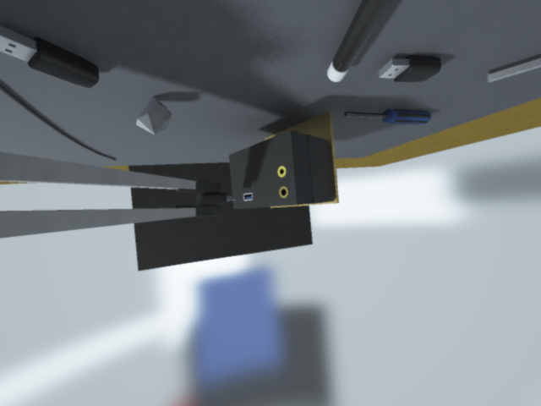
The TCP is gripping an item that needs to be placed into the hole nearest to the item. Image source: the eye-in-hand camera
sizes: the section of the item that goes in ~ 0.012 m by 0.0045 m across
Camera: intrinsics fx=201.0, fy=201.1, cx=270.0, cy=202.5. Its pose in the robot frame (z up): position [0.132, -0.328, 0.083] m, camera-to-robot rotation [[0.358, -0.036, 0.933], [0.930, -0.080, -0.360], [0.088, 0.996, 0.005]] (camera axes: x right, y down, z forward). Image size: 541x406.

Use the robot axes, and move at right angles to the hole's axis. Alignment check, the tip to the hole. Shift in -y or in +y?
+y
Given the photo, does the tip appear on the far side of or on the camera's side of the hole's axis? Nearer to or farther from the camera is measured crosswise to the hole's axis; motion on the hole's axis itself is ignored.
far side
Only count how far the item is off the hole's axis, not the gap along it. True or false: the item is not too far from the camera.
False
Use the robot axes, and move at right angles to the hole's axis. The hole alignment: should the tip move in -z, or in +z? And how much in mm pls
0.1 mm +z
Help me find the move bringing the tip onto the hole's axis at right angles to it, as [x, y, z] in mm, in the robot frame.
[-3.0, 6.6, 0.1]
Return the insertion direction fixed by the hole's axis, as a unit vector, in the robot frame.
[0.91, 0.41, 0.00]
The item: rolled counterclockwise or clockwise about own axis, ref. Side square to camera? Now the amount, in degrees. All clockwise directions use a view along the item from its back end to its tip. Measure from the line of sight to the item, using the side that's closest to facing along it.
Can't tell exactly from this view: probably between 26 degrees clockwise and 5 degrees counterclockwise. I'd look again from closer, or from another side.
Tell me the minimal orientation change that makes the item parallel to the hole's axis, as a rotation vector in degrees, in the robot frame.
[0, 0, 1]
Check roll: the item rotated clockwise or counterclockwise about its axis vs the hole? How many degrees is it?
Unclear from this view: probably between 31 degrees clockwise and 0 degrees. I'd look again from closer, or from another side.
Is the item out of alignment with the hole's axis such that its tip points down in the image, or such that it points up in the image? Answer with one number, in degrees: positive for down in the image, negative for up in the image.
0
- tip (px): (233, 197)
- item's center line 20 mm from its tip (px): (215, 198)
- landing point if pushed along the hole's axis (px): (243, 197)
